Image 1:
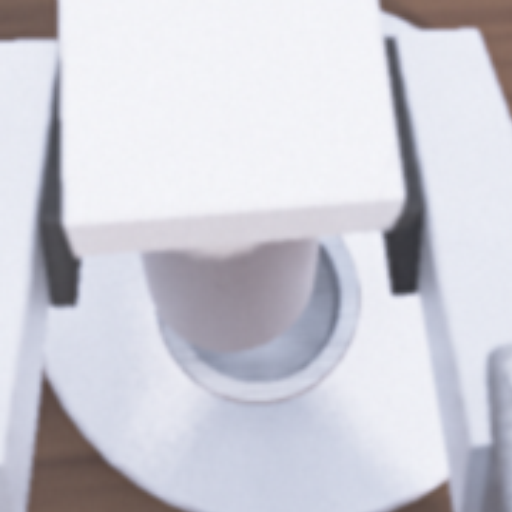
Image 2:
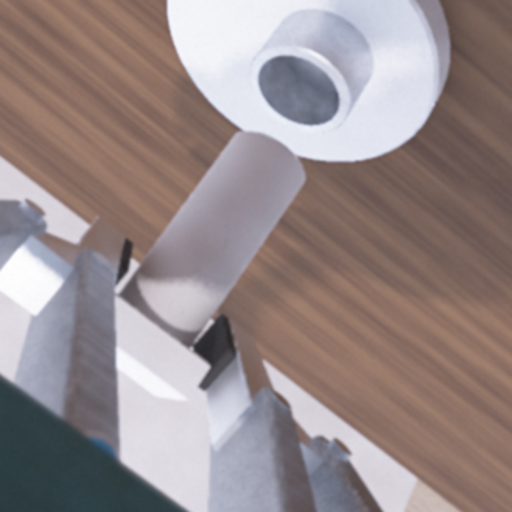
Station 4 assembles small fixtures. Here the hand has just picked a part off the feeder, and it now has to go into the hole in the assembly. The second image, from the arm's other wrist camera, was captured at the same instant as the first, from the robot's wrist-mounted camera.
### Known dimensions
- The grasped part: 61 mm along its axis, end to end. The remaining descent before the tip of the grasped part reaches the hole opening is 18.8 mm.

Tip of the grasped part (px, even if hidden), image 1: [230, 270]
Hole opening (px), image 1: [258, 296]
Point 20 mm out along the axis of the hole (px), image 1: [263, 286]
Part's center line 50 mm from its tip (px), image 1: [224, 108]
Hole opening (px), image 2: [297, 91]
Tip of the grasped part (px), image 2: [271, 155]
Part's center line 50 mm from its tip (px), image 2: [152, 322]
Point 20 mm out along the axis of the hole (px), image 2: [261, 145]
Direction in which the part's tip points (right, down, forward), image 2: [0.57, -0.78, 0.26]
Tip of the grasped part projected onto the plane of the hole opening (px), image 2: [304, 105]
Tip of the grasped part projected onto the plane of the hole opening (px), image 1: [228, 281]
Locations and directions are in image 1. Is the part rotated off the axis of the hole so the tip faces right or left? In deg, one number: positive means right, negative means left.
+1
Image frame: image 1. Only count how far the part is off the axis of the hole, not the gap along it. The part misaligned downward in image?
No
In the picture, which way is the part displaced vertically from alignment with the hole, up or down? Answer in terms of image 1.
Up
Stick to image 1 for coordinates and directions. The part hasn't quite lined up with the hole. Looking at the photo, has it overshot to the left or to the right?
It has overshot to the left.
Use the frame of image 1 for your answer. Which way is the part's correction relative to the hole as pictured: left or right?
Right
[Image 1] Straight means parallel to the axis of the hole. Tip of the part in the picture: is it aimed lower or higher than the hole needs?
lower
